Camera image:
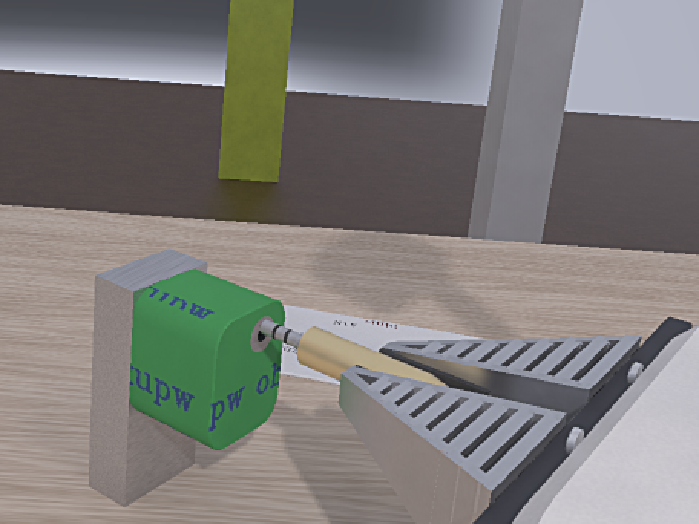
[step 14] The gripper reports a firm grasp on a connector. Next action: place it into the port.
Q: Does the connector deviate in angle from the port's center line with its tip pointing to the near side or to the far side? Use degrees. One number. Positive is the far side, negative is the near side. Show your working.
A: Tip at (262, 325)
20 mm back along its center line: (330, 354)
If it were straight, that would be at (331, 353)
The difference has a component of 1.1 px to the near side
At about 1.99 px/mm, that's 1.1 / 1.99 = 0.6 mm
Its tail end leans asin(0.6 / 20) = 2° that way, so its tip points to the far side
Answer: 2
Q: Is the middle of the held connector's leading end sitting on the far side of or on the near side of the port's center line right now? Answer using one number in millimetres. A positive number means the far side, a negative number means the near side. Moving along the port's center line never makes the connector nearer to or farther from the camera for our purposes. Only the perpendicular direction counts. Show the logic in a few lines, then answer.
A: Tip at (262, 325), port at (262, 334)
Gap along the axis ≈ 5.7 mm
Pushed straight in, it lands at (244, 318)
Its miss has a component of 22.4 px to the near side
Scale that way ≈ 2.11 px/mm
Offset = 22.4 / 2.11 = 10.6 mm
Answer: -10.6
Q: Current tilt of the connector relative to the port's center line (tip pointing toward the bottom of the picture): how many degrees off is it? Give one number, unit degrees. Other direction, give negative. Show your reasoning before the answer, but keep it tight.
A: Tip at (262, 325)
20 mm back along its center line: (330, 354)
If it were straight, that would be at (331, 353)
The difference has a component of 1.6 px toward the bottom of the picture
At about 4.37 px/mm, that's 1.6 / 4.37 = 0.4 mm
Its tail end leans asin(0.4 / 20) = 1° that way, so its tip points toward the top of the picture
Answer: -1
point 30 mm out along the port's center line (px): (362, 375)
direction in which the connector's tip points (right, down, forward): [-0.76, -0.25, 0.60]
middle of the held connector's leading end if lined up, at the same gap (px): (280, 341)
